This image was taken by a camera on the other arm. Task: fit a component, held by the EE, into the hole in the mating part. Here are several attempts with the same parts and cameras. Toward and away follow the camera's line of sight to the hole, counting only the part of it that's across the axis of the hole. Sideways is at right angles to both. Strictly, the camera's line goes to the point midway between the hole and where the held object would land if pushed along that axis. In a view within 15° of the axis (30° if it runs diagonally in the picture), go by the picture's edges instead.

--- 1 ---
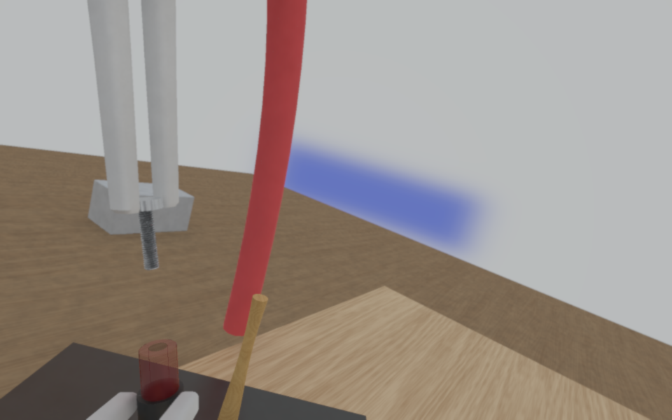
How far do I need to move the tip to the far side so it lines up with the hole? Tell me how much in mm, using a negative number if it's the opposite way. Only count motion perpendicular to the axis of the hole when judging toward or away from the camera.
-11.6
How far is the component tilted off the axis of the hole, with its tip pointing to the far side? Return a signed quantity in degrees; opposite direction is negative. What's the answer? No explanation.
+0.6
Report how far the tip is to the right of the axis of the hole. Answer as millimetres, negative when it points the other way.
-0.4

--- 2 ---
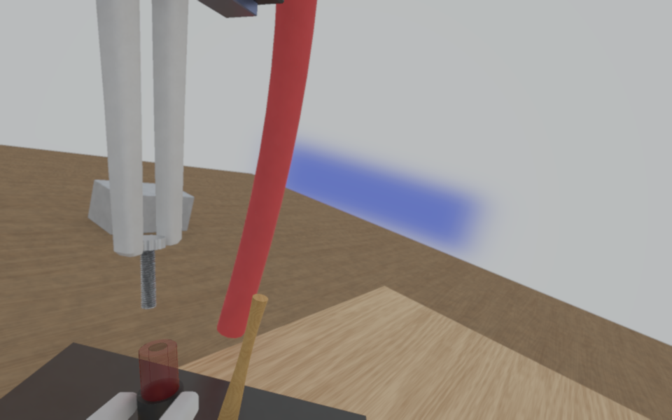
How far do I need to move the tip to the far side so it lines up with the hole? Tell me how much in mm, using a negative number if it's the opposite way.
-9.8
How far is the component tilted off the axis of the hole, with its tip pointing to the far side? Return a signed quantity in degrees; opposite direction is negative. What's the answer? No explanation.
-1.8
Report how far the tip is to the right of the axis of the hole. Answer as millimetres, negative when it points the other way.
-2.1

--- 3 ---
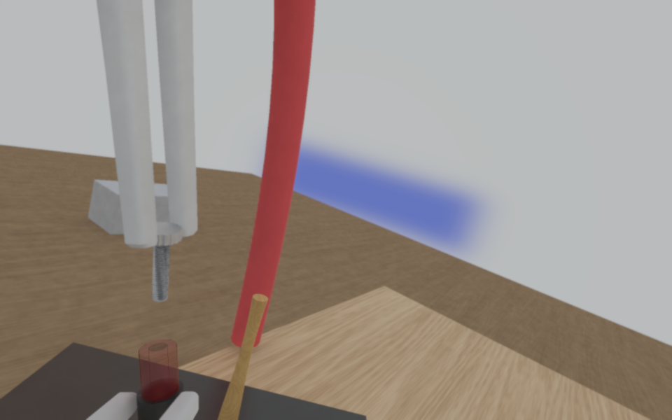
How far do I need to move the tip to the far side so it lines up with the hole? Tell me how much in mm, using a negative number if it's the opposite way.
+1.4
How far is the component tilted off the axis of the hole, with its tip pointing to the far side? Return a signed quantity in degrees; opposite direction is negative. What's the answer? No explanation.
+11.3
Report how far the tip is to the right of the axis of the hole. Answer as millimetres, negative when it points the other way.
+1.5
